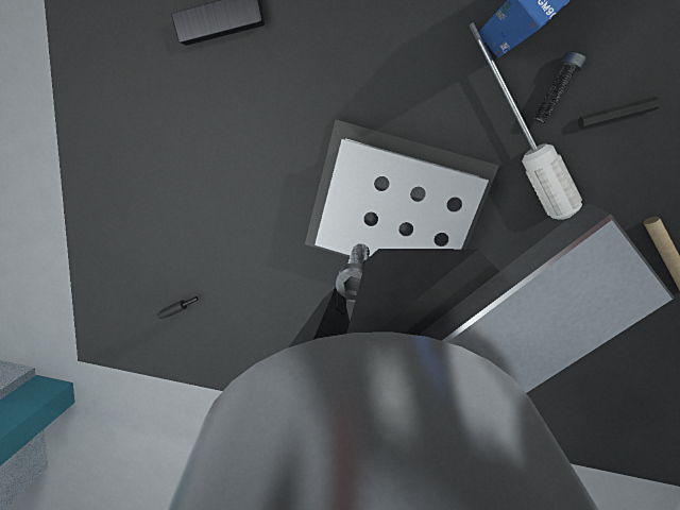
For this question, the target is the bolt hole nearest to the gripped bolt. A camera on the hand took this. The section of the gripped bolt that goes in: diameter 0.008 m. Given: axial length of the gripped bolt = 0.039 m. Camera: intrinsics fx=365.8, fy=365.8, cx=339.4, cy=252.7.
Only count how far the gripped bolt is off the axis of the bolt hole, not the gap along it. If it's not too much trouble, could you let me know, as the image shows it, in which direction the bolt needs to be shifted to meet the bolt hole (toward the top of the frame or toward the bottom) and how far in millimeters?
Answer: Toward the bottom of the frame, 1 mm
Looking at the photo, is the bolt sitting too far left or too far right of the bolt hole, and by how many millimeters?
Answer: Too far left, 2 mm
